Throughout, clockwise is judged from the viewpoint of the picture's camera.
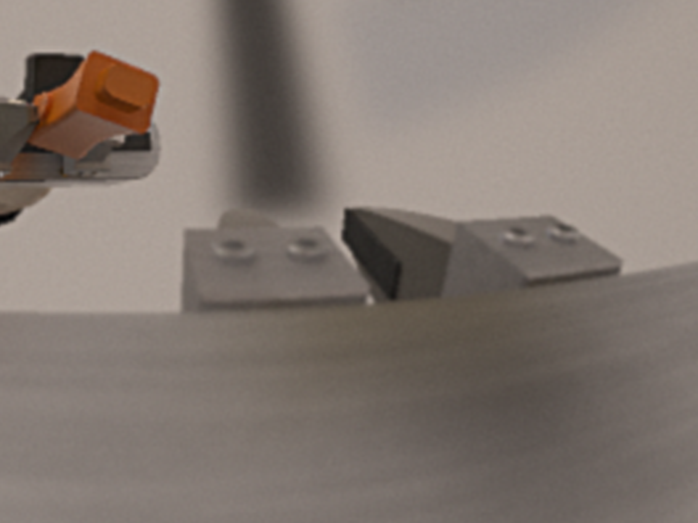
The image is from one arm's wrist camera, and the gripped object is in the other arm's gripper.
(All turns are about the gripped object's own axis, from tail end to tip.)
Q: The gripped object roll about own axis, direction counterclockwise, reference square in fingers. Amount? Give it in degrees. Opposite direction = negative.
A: -19

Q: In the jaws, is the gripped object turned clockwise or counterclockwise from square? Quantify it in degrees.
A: 19 degrees clockwise
